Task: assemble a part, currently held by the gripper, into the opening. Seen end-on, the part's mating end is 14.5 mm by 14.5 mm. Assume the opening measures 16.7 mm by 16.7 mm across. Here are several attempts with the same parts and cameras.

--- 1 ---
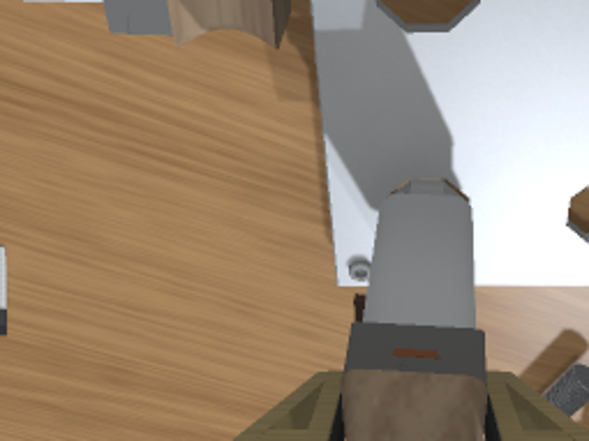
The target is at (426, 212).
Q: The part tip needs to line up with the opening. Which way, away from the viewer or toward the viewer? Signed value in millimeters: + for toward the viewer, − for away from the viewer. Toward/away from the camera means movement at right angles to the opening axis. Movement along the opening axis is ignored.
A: -2
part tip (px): (426, 208)

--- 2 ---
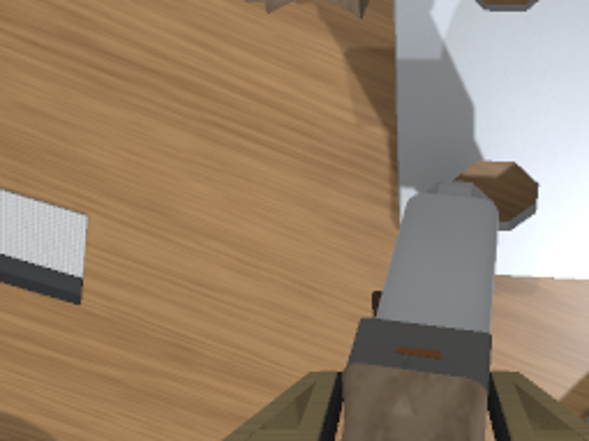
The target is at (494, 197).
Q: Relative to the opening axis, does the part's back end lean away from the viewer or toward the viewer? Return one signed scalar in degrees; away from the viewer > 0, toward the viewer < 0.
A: 3
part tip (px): (456, 209)

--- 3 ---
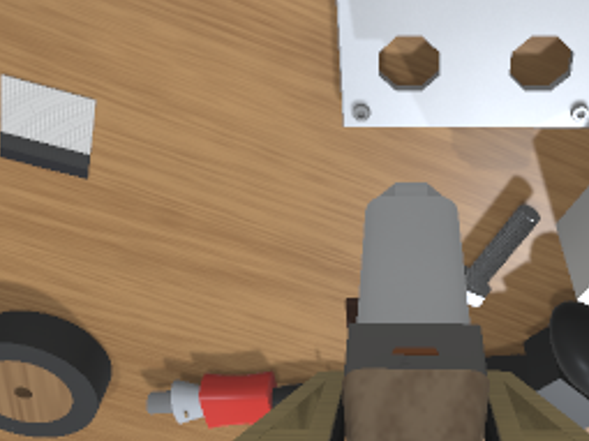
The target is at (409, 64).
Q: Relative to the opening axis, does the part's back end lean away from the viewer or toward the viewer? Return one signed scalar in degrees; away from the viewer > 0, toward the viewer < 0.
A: 0
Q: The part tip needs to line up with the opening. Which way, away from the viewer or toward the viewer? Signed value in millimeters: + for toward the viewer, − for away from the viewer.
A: 0
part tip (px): (410, 210)

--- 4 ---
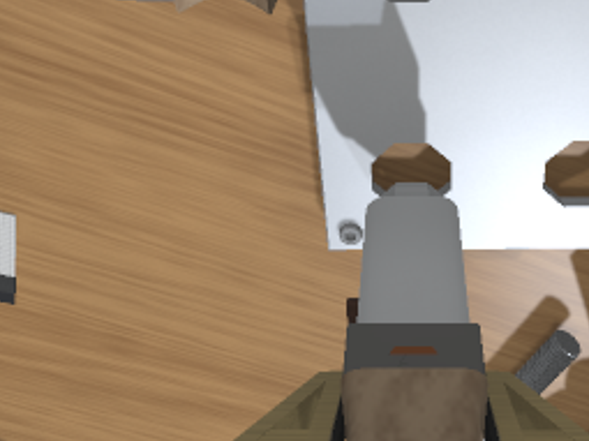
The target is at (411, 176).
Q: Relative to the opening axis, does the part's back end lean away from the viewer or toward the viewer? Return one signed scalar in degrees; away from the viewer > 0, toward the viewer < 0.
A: 0
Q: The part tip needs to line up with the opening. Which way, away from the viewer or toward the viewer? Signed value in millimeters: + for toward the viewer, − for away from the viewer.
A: 0
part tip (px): (411, 211)

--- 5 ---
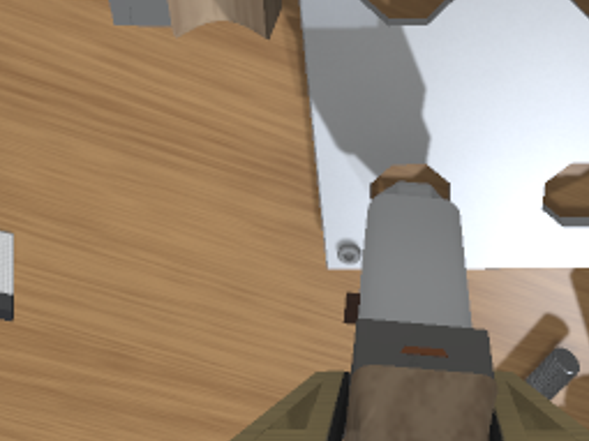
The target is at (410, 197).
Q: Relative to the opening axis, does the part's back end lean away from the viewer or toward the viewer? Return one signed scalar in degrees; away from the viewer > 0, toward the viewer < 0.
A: 0
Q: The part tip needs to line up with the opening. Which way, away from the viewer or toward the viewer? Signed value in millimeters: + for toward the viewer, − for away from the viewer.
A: -3
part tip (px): (409, 211)

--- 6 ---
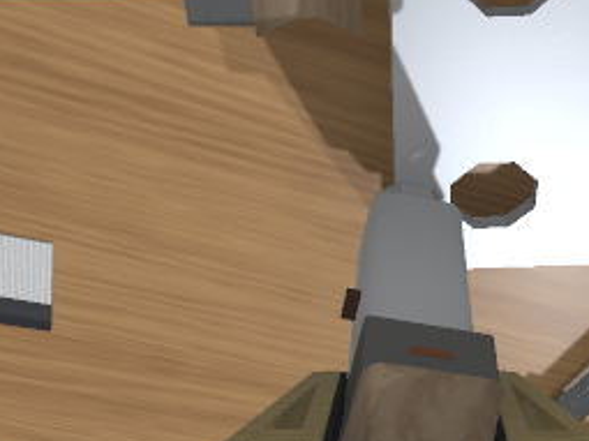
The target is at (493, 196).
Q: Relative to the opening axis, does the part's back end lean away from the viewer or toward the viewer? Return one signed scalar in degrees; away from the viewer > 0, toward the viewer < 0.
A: -4
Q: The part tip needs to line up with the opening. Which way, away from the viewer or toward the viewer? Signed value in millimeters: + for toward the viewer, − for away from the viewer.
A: 0
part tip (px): (408, 211)

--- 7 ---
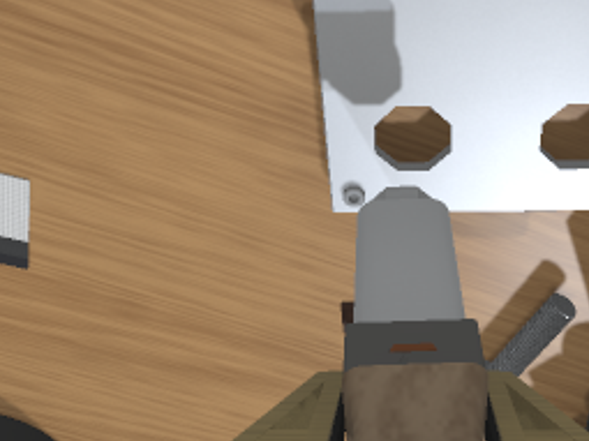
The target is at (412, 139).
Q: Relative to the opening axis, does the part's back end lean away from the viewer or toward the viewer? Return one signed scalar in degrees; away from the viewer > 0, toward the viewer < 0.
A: -2
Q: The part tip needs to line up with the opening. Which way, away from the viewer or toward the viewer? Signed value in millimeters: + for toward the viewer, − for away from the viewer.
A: 5
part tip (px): (402, 215)

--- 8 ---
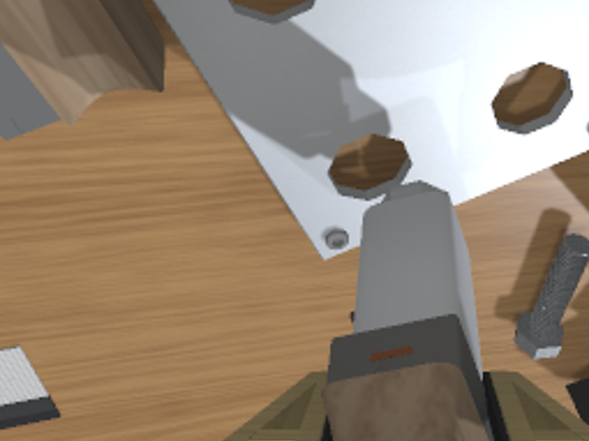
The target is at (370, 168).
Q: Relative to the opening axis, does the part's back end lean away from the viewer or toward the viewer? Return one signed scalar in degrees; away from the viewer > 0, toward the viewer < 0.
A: -9
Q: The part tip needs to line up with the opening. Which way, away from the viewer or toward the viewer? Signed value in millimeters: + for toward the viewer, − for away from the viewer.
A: 3
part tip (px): (416, 211)
